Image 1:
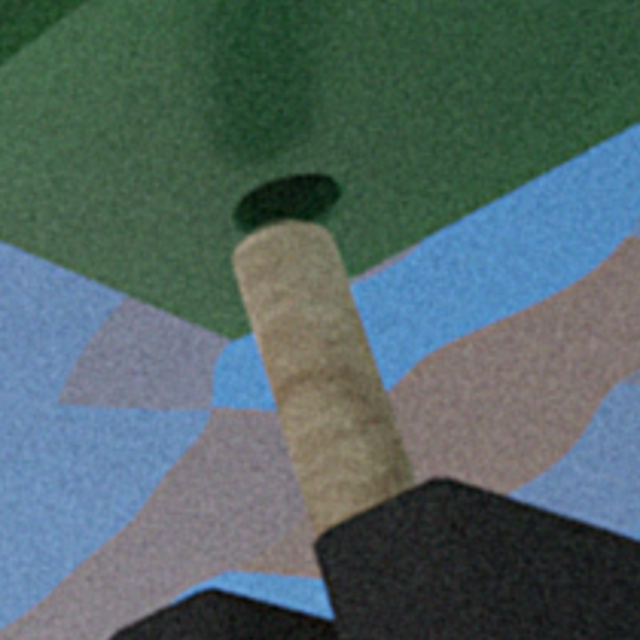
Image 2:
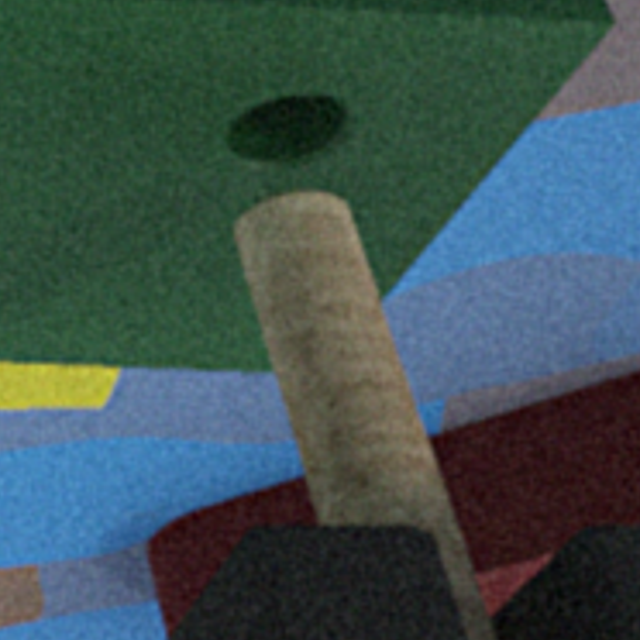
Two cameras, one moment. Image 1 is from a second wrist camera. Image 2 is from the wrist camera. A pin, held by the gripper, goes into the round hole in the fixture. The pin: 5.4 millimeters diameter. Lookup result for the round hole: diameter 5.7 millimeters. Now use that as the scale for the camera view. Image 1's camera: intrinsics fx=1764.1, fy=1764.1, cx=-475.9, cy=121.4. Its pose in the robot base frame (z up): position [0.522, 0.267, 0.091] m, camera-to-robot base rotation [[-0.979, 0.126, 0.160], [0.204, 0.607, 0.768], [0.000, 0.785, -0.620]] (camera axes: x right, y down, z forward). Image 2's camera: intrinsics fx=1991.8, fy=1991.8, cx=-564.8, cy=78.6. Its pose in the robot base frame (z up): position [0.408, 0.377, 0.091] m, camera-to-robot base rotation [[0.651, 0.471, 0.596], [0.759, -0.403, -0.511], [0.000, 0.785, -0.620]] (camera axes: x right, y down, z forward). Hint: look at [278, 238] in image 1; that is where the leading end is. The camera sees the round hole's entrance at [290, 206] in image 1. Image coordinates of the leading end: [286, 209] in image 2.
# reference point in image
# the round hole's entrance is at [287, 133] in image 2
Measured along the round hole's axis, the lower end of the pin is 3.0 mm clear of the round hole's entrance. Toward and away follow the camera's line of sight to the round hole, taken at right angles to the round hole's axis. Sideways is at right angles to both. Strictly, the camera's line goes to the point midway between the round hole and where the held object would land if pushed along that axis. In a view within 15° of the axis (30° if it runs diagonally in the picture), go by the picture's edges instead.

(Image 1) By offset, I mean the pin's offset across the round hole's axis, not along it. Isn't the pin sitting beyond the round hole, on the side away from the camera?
No
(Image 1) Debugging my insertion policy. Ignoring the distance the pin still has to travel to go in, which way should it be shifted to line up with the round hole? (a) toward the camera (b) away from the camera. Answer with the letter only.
b
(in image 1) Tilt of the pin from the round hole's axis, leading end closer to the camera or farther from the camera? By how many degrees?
0 degrees
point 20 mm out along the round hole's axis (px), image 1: [396, 527]
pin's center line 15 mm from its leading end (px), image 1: [356, 481]
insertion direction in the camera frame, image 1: [0.00, -0.78, 0.62]
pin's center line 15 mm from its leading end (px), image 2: [374, 484]
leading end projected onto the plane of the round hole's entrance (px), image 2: [270, 159]
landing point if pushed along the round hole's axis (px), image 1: [264, 194]
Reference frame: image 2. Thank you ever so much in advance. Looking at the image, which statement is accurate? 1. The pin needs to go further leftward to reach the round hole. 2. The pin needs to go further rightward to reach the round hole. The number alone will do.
2
